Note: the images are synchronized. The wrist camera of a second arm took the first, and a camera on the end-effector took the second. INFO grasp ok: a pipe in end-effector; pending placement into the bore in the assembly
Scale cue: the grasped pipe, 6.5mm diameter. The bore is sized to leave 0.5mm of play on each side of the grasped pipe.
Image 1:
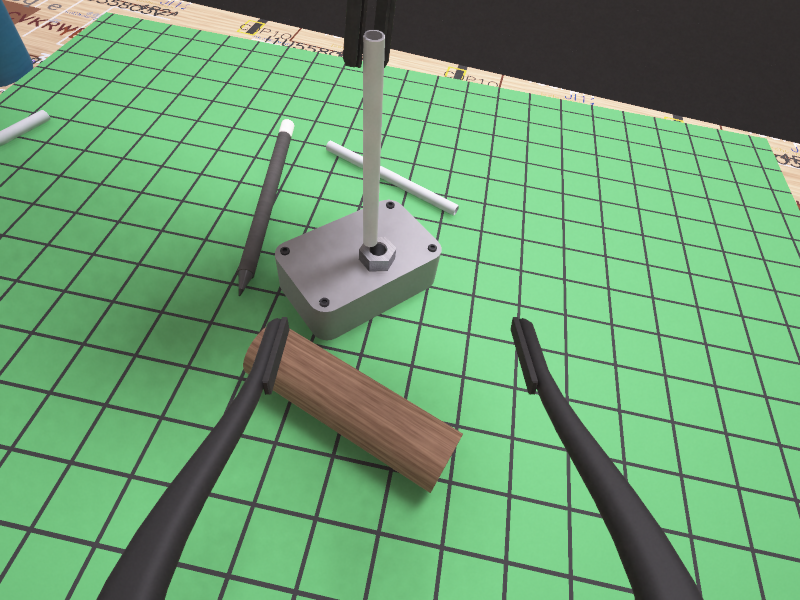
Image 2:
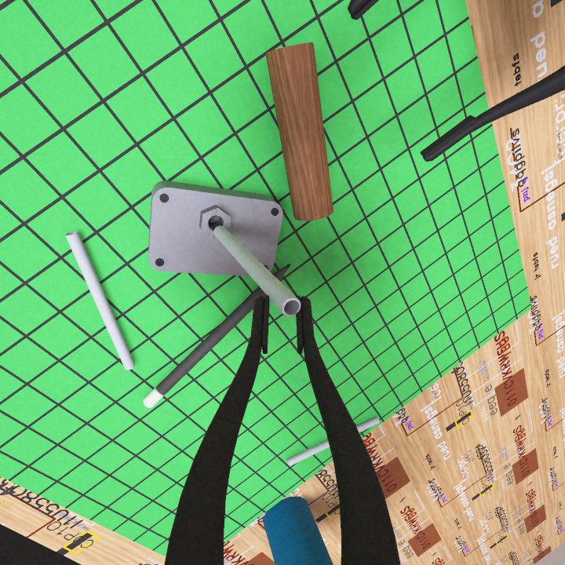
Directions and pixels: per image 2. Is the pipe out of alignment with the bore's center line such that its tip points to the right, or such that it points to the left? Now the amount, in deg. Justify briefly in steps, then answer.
Tip at [220, 231]
50 mm back along its center line: [249, 262]
If it were straight, that would be at [242, 265]
The difference has a component of 7.1 px to the right
At about 2.43 px/mm, that's 7.1 / 2.43 = 2.9 mm
Its back end leans asin(2.9 / 50) = 3° that way, so its tip points to the left
Answer: Left, 3°
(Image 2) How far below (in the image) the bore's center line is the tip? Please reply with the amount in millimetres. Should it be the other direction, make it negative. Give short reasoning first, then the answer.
Tip at [220, 231], bore at [216, 223]
Gap along the axis ≈ 2.8 mm
Pushed straight in, it lands at [219, 230]
Its miss has a component of 7.0 px toward the bottom of the picture
Scale that way ≈ 1.86 px/mm
Offset = 7.0 / 1.86 = 3.8 mm
Answer: +3.8
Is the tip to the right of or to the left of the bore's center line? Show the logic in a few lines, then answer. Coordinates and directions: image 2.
Tip at [220, 231], bore at [216, 223]
Gap along the axis ≈ 2.8 mm
Pushed straight in, it lands at [219, 230]
Its miss has a component of 2.5 px to the right
Scale that way ≈ 1.91 px/mm
Offset = 2.5 / 1.91 = 1.3 mm
Answer: Right
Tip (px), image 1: [370, 241]
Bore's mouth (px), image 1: [377, 248]
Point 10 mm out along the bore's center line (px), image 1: [379, 233]
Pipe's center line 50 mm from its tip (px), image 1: [371, 151]
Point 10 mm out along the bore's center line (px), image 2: [219, 228]
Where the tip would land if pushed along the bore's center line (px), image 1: [369, 245]
